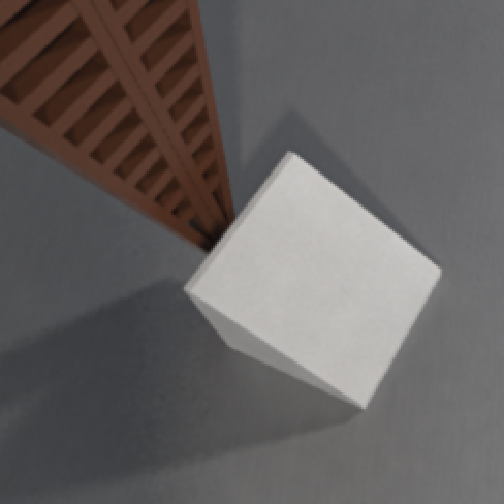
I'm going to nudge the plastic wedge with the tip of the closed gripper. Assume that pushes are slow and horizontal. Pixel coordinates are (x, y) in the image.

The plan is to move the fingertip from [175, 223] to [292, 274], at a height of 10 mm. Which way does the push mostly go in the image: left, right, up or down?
right

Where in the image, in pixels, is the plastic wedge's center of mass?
[310, 281]

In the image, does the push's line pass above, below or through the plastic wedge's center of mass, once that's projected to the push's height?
Through it

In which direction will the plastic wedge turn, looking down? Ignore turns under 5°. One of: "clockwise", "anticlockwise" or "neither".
neither
